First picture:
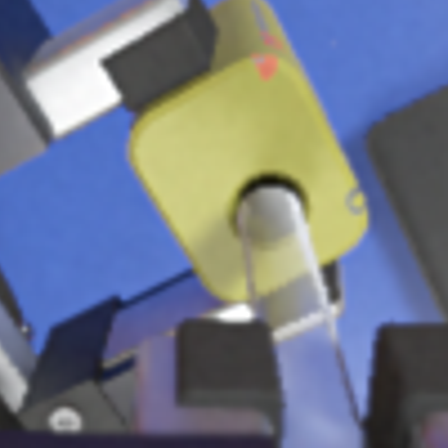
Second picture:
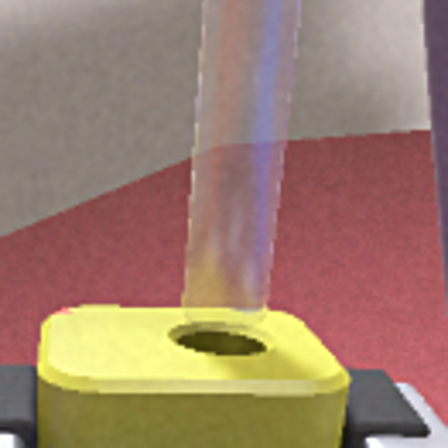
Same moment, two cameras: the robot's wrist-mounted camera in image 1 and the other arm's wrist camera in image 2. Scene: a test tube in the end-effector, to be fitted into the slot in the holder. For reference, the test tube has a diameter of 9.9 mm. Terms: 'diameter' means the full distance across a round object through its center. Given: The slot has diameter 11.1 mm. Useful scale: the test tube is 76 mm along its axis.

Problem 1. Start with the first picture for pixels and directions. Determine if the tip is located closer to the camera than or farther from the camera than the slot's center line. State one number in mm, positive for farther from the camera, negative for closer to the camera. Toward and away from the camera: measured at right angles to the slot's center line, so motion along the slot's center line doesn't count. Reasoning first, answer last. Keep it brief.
The first picture: tip at (269, 216), slot at (268, 211)
The second picture: tip at (223, 319), slot at (221, 337)
Let g be the gap along the axis, d the offset away from the first picture's camera, and s the offset to the right in the first picture
s ≈ 0.0 mm
In the first picture it looks 0.8 mm out along the axis: 0.35 g + 0.94 d = 0.8
In the second picture it looks 2.2 mm out along the axis: 0.95 g - 0.03 d + 0.31 s = 2.2
Solving: g = 2.3 mm, d = 0.0 mm
Answer: 0.0
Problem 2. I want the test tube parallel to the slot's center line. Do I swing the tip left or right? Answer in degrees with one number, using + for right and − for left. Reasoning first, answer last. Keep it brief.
Tip at (269, 216)
50 mm back along its center line: (302, 373)
If it were straight, that would be at (302, 373)
The difference has a component of 0.0 px left
At about 8.95 px/mm, that's 0.0 / 8.95 = 0.0 mm
Its tail end leans asin(0.0 / 50) = 0° that way
Answer: 0
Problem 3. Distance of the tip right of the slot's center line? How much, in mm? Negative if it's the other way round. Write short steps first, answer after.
Tip at (269, 216), slot at (268, 211)
Gap along the axis ≈ 2.3 mm
Pushed straight in, it lands at (268, 211)
Its miss has a component of 0.0 px left
Scale that way ≈ 6.45 px/mm
Offset = 0.0 / 6.45 = 0.0 mm
Answer: 0.0
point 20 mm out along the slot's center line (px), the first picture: (278, 261)
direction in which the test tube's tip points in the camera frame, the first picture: [-0.04, -0.49, 0.87]
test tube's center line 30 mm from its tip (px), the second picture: (248, 45)
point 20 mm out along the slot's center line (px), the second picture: (237, 166)
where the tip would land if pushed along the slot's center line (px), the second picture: (221, 337)
